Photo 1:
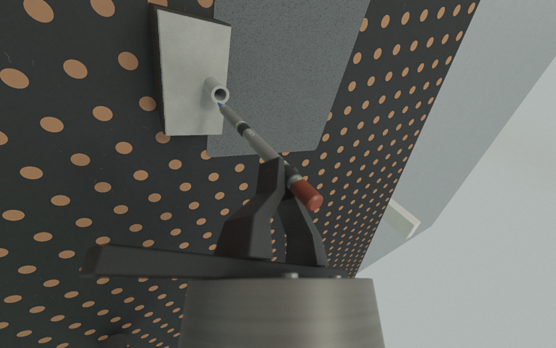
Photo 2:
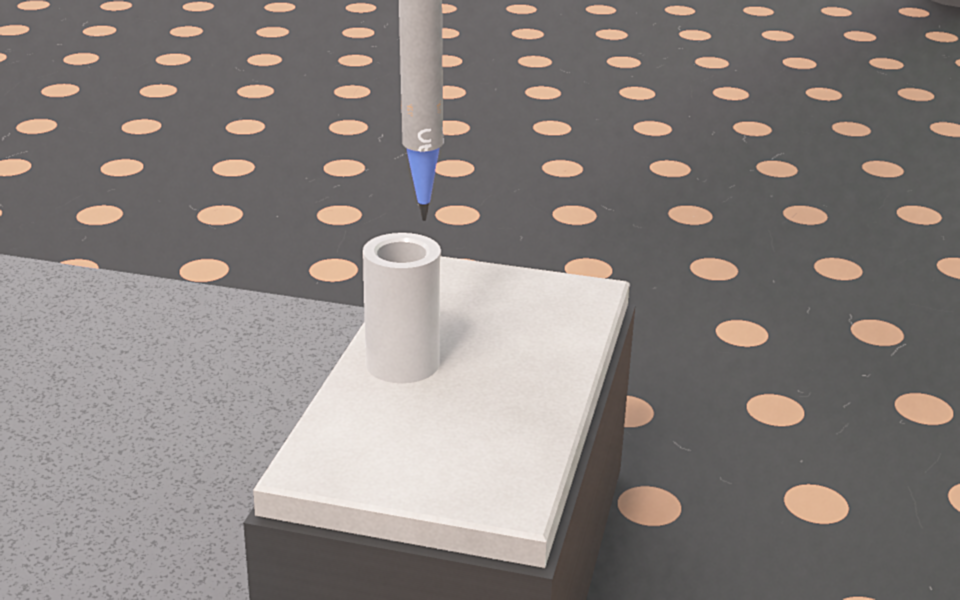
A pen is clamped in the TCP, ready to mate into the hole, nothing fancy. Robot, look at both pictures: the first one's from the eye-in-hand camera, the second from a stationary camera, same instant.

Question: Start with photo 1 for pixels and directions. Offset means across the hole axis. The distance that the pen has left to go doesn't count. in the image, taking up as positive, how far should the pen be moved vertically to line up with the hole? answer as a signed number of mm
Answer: +4 mm
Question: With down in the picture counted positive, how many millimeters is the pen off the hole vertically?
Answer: 4 mm
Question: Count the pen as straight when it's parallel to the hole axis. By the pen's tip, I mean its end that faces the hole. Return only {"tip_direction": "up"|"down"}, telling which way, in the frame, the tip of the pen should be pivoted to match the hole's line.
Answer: {"tip_direction": "up"}
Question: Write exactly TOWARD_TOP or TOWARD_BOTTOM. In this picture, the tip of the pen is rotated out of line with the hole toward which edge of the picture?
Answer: TOWARD_BOTTOM
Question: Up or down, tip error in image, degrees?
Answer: Down 3.3°
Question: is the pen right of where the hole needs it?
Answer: no
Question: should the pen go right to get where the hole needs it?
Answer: yes
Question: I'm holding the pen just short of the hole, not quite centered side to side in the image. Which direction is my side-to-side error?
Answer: Leftward.
